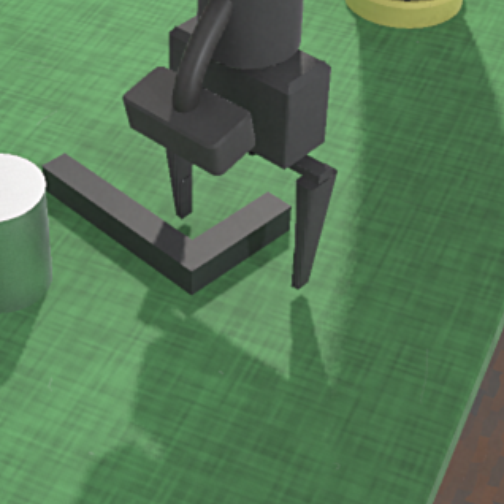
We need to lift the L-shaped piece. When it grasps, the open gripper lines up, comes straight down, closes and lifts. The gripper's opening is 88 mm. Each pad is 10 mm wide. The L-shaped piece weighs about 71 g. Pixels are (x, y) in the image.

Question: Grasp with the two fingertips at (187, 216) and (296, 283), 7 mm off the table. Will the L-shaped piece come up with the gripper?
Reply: Yes
